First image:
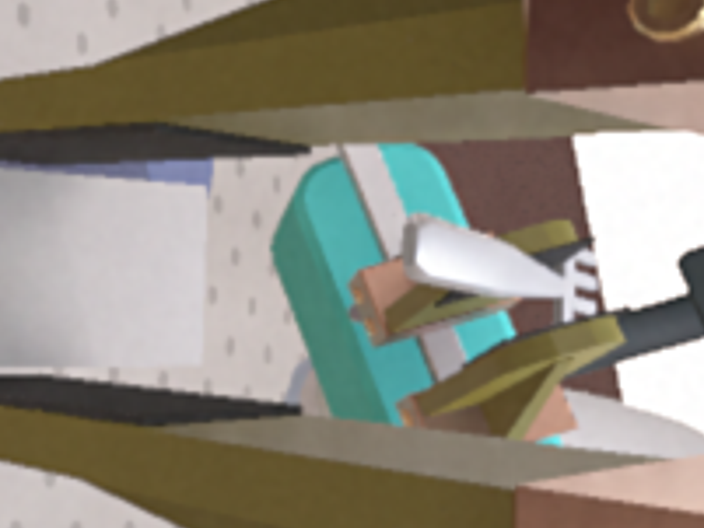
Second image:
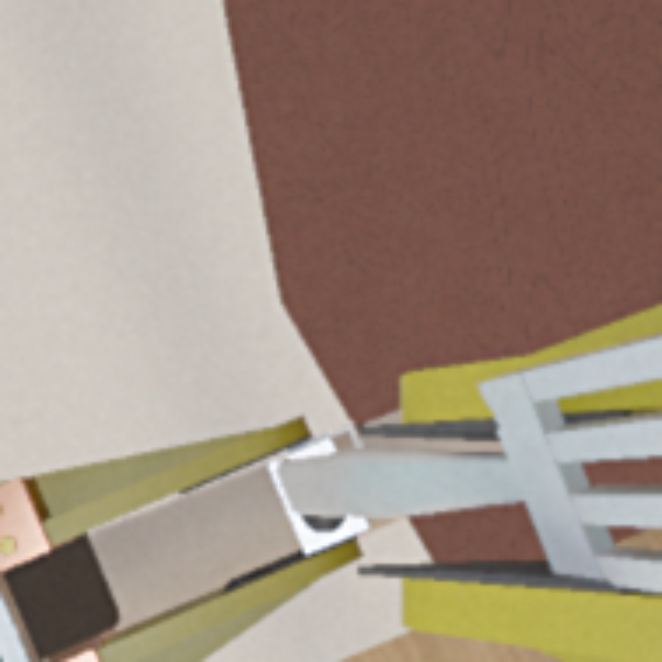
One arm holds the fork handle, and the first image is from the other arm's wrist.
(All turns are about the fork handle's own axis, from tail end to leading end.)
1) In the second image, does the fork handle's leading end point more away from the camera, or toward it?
Away
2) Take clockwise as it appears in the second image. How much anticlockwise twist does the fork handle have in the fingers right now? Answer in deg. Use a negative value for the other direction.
+23
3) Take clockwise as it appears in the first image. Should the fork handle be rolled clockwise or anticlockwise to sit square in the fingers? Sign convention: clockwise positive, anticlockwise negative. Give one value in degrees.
-23
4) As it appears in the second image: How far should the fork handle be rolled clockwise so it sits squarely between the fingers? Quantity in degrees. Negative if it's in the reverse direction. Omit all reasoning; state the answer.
+23
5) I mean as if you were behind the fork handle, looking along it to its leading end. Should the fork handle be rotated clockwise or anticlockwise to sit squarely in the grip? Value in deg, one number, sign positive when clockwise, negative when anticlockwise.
+23
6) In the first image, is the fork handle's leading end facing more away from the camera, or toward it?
Toward
